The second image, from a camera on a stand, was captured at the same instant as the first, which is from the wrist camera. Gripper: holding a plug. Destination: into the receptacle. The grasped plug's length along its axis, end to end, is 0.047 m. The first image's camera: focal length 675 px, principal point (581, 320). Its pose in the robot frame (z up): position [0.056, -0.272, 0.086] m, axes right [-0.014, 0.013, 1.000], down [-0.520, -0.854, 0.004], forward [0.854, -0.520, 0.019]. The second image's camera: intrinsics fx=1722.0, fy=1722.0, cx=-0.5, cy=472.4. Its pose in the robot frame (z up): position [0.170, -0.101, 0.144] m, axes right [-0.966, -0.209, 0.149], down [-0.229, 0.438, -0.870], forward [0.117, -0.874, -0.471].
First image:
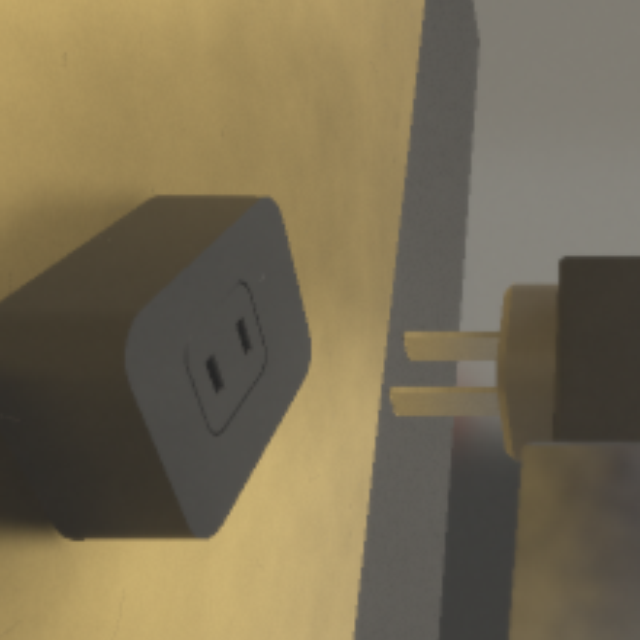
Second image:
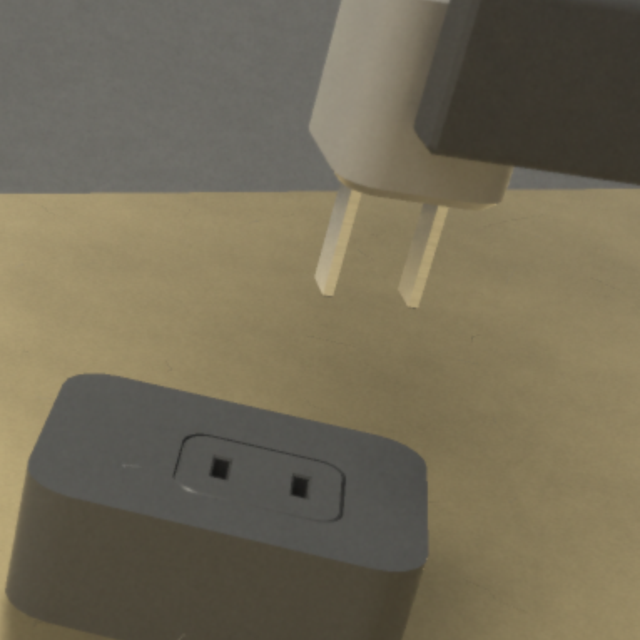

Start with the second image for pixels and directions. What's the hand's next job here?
Turn the plug 14° clockwise, as seen from its tail end. Shift the plug 8.2 mm to the left and 1.6 mm away from the viewer. Then slide it straight in.
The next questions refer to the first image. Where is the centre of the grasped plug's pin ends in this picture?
(399, 372)
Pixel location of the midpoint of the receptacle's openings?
(230, 355)
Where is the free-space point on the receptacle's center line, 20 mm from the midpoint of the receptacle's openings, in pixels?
(337, 356)
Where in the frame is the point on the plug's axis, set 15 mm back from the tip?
(483, 372)
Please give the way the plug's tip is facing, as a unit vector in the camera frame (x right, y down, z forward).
[-1.00, 0.00, 0.00]
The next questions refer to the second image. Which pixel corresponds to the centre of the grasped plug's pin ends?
(365, 294)
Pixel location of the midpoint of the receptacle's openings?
(260, 476)
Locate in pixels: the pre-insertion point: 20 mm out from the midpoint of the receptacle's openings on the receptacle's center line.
(290, 361)
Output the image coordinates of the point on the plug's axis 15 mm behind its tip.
(392, 198)
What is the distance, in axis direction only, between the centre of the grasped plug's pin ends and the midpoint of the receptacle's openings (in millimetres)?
33.6
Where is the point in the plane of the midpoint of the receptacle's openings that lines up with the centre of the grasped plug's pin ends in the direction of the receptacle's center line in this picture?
(311, 494)
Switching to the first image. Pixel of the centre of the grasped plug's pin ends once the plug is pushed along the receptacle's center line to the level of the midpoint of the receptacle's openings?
(207, 372)
